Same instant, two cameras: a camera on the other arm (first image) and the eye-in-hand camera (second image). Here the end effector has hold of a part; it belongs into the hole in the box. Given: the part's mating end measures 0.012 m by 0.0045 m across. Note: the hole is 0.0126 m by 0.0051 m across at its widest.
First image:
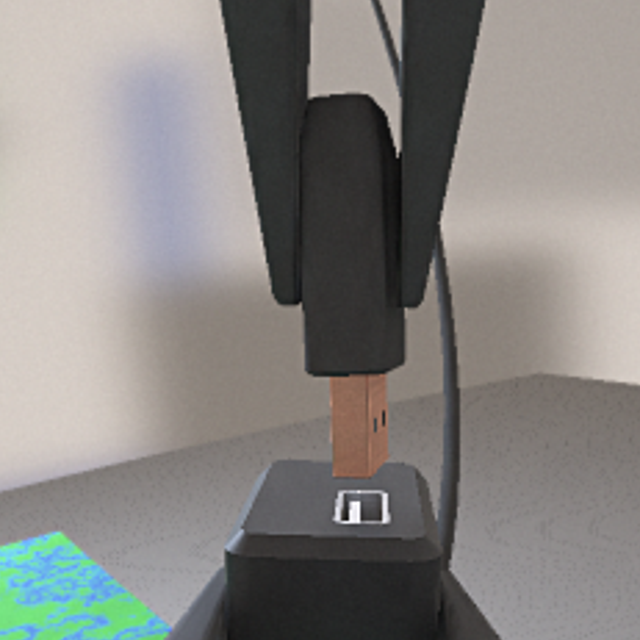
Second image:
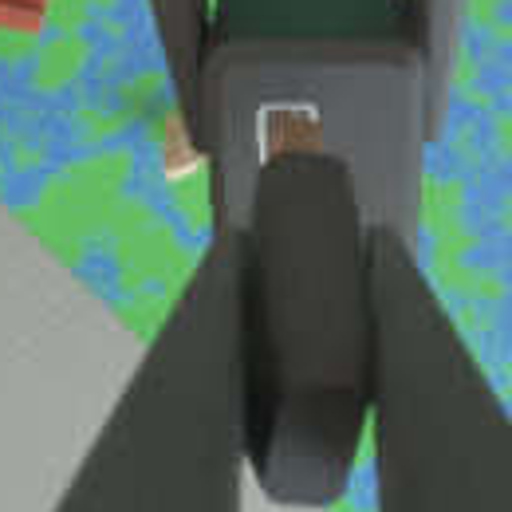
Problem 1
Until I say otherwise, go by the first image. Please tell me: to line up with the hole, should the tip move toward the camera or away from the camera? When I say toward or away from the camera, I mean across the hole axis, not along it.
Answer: Away

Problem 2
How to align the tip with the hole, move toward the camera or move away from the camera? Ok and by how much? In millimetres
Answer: Away, 3 mm

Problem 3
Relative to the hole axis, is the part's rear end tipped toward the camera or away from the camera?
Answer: Away

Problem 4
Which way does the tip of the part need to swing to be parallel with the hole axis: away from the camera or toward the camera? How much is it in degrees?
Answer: Away, 3°

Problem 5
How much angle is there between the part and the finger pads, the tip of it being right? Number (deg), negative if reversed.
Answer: 3

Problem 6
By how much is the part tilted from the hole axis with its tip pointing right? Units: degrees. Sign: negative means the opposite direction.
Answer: 3

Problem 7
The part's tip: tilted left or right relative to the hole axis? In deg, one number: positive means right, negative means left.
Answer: 3

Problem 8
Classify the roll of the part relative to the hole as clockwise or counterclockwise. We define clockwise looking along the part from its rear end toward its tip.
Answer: Clockwise

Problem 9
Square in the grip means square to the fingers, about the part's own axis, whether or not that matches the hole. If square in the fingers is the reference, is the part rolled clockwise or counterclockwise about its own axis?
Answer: Clockwise

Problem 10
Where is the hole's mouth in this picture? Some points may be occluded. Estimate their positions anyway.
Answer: (362, 506)

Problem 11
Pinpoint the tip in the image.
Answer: (362, 468)

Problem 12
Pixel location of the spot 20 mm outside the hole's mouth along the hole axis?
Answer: (366, 346)

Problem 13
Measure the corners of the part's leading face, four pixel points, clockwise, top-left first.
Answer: (332, 478), (354, 459), (389, 459), (371, 479)

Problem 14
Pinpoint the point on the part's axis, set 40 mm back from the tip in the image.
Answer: (350, 134)

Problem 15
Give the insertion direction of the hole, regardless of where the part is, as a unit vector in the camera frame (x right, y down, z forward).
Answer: [-0.02, 0.95, 0.31]

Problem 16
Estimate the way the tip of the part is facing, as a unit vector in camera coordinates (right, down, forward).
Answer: [0.04, 0.97, 0.26]

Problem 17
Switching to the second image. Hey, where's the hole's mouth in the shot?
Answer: (287, 157)

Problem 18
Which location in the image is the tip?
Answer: (287, 162)

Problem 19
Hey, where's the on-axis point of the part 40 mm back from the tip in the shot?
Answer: (311, 420)

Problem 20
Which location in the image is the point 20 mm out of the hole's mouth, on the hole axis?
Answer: (285, 255)

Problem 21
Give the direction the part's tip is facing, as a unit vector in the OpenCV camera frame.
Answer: [-0.09, -0.54, 0.84]

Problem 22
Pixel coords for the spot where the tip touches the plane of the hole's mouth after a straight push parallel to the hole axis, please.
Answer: (288, 138)

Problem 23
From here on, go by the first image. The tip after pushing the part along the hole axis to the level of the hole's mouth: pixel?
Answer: (361, 512)

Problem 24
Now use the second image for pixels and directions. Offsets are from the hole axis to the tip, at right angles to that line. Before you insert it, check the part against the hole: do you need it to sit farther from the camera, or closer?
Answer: Farther

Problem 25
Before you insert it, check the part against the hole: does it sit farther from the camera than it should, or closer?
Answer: Closer
